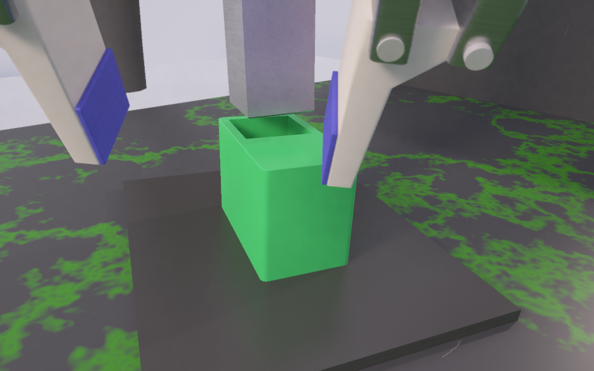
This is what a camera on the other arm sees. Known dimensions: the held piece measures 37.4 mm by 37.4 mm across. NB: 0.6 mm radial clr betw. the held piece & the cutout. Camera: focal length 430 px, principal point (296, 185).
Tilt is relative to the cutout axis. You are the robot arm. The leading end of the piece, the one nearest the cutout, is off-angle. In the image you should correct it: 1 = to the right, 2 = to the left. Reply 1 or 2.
2
